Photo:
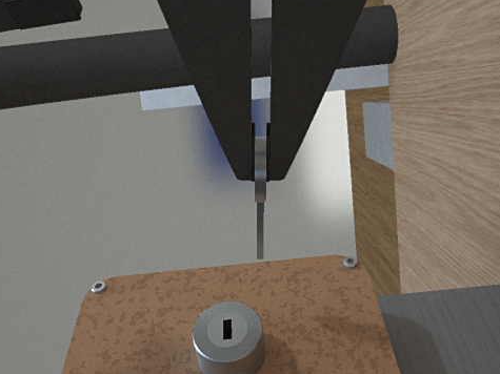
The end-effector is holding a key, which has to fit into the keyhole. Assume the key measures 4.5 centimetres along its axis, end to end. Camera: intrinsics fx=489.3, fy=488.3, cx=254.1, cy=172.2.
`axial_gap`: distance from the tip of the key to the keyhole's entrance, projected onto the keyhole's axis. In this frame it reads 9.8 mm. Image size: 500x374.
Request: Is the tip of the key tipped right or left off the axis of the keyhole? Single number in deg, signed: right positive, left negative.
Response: -5
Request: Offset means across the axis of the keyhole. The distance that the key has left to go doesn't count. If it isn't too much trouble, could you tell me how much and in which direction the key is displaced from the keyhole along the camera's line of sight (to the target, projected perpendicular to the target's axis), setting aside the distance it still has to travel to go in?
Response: 18.7 mm away from the camera
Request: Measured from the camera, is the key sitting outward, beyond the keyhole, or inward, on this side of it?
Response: Outward
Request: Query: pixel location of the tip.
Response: (260, 257)
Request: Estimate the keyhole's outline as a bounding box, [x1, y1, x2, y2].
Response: [222, 319, 232, 339]
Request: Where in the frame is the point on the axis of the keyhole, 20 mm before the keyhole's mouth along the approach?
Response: (219, 287)
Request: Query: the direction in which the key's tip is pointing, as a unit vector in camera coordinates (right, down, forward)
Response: [0.00, 0.82, 0.58]
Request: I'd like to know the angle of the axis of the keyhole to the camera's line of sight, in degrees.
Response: 36°
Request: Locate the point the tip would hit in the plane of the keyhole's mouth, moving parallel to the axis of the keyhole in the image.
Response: (262, 276)
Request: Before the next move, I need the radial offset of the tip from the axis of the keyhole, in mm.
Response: 23.2 mm
